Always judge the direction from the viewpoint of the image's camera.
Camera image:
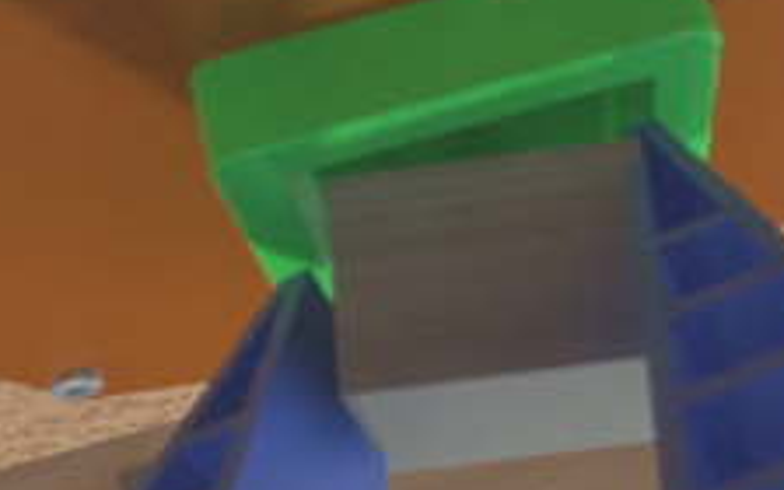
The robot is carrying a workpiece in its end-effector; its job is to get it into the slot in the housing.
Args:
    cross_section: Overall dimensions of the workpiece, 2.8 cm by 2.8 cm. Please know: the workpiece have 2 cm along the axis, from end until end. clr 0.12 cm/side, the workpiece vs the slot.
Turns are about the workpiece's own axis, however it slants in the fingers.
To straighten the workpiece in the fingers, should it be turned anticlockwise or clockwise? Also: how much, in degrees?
15° anticlockwise
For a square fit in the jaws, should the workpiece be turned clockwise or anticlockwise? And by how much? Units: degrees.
15° anticlockwise
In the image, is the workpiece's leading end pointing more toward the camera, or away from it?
Away
